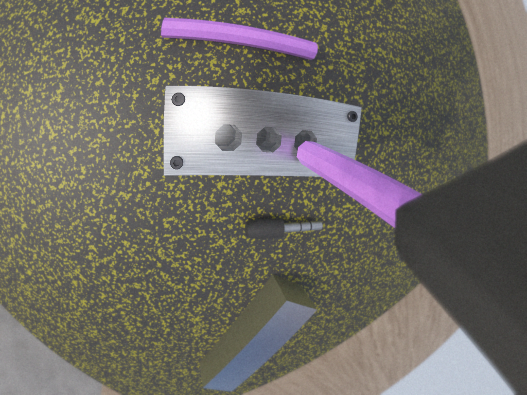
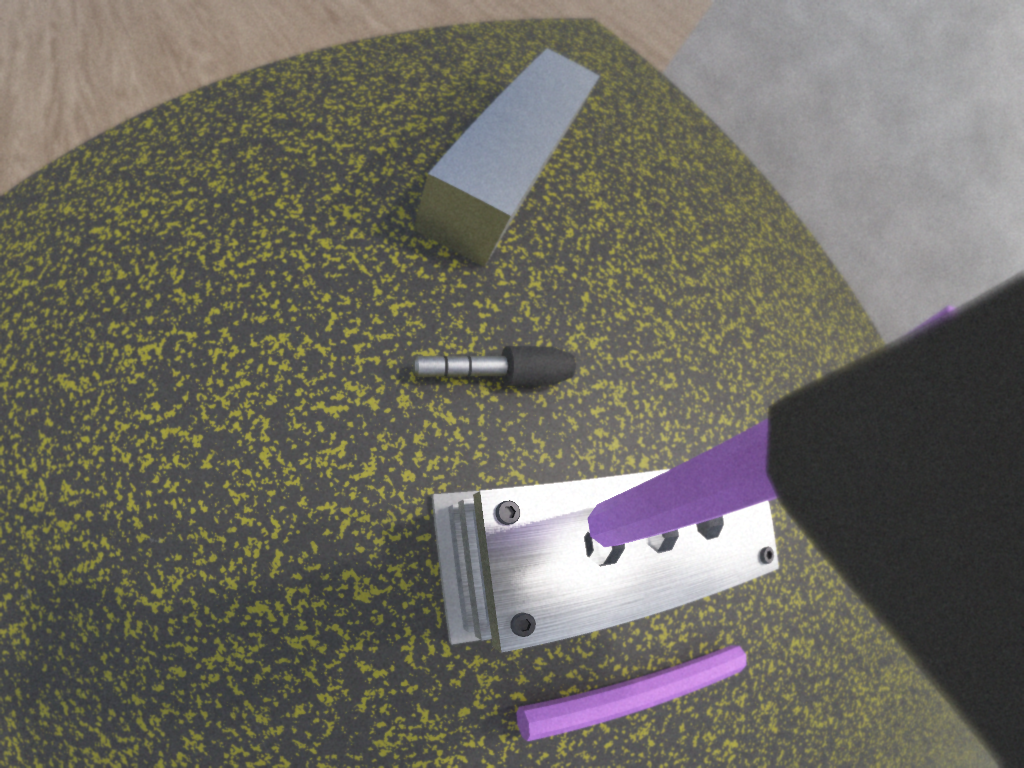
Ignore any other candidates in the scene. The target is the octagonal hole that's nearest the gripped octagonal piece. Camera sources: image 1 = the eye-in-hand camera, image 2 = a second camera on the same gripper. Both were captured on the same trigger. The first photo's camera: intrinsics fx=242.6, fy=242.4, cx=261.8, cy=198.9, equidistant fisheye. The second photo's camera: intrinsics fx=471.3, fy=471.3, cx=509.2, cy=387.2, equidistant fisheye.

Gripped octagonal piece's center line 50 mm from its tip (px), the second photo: [758, 466]
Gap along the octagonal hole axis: 3.2 mm
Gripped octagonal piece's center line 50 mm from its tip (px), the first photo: [389, 199]
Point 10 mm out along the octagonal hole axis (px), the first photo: [316, 145]
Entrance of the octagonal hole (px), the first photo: [305, 142]
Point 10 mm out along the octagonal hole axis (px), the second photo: [627, 540]
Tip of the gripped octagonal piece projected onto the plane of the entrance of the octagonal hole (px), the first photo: [304, 151]

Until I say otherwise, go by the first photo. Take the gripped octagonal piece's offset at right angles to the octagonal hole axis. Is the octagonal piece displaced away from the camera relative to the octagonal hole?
Yes

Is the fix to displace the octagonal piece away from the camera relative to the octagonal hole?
No
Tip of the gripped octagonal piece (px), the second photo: [608, 524]
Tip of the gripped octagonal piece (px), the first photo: [307, 152]

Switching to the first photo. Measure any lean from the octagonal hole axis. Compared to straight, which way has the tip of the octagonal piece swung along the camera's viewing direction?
Toward the camera

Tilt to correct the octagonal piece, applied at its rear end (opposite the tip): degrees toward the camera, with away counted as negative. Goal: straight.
3.8°
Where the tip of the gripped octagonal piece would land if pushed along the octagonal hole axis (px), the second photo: [602, 525]
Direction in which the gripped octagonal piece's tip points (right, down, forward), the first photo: [-0.31, -0.41, 0.86]
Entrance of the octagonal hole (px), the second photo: [605, 542]
